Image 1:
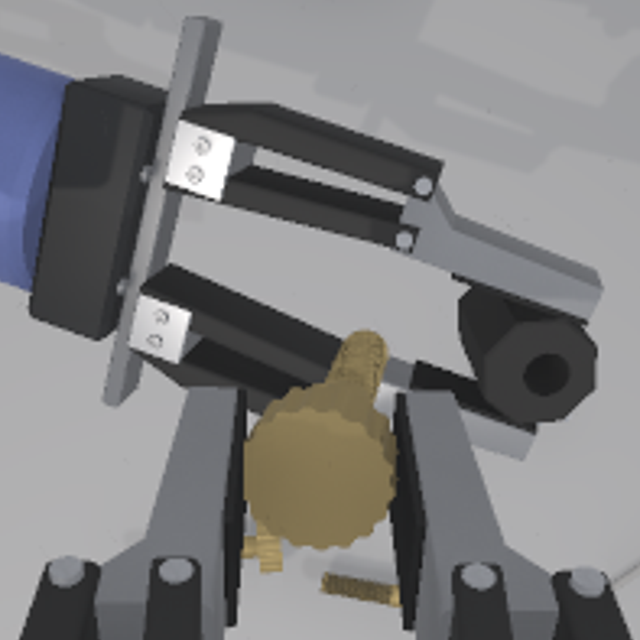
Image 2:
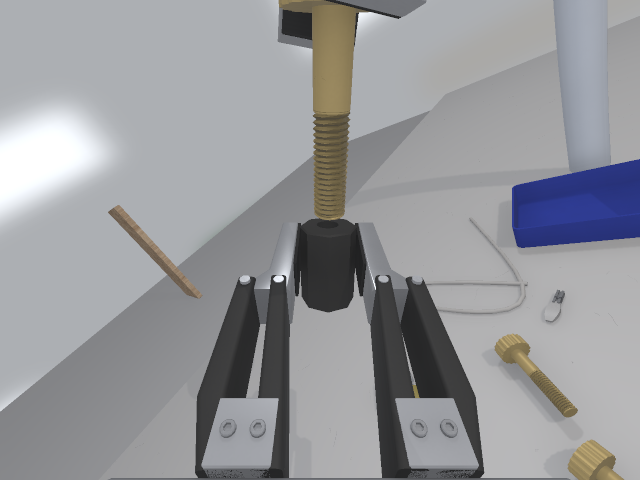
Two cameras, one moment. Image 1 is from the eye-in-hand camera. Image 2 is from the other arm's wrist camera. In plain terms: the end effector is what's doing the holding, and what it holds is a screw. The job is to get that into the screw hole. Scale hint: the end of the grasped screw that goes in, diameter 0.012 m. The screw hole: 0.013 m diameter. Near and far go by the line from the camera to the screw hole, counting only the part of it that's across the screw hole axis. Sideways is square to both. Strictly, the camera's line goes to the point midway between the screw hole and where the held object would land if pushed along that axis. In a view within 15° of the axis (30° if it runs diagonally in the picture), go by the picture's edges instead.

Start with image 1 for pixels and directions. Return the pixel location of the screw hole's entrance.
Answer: (546, 374)

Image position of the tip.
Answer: (365, 351)

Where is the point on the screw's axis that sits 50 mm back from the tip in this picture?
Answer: (334, 430)

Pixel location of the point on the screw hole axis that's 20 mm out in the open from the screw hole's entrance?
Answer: (564, 405)

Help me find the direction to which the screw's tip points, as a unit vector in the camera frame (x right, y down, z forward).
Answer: [0.19, -0.41, 0.89]

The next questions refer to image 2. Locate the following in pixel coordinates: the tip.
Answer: (329, 213)

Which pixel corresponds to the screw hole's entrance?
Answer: (327, 224)

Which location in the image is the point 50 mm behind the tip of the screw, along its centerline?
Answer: (332, 57)

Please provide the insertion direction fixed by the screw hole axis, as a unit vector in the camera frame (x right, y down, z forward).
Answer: [0.00, 0.92, 0.38]

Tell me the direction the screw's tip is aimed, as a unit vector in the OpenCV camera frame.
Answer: [0.00, 0.83, 0.55]

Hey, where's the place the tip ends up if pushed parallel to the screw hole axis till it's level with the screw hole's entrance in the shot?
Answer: (328, 268)

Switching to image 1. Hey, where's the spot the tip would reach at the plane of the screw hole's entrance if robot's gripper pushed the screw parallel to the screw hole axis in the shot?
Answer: (360, 318)

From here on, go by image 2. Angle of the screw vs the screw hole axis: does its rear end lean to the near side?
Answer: Yes

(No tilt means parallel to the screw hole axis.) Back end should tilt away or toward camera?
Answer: away

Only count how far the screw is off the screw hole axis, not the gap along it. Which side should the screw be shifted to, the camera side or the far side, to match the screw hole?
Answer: The far side, 55.3 mm.

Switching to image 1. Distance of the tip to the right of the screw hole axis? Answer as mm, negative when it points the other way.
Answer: -41.6

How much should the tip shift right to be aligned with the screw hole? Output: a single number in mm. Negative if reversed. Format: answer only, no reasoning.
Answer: 41.6
